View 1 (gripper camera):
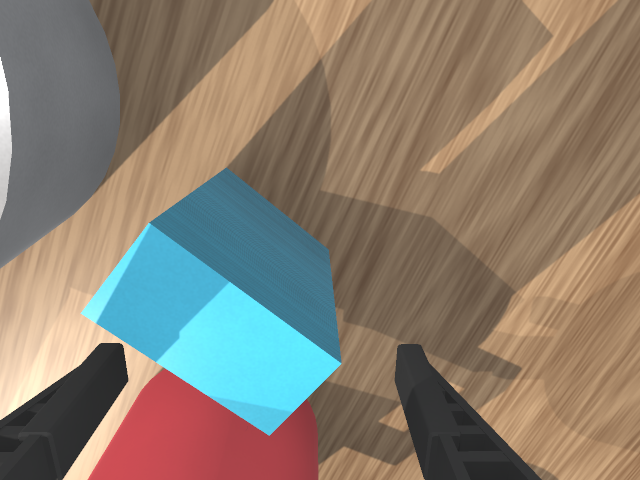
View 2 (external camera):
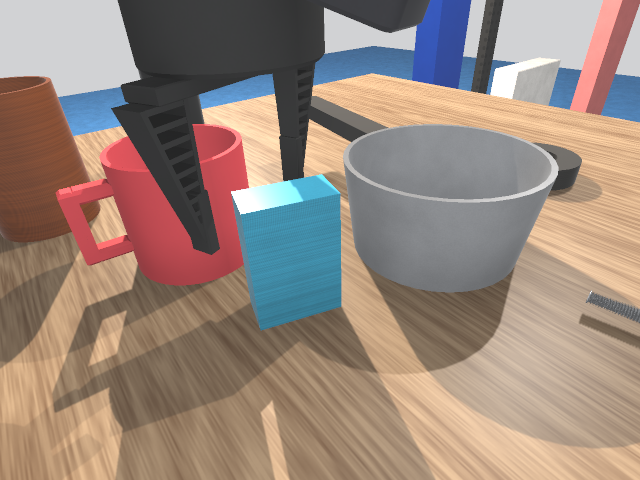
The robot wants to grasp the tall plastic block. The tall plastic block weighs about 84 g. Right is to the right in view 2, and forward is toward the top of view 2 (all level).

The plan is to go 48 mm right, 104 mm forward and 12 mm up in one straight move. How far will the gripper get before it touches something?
About 18 mm
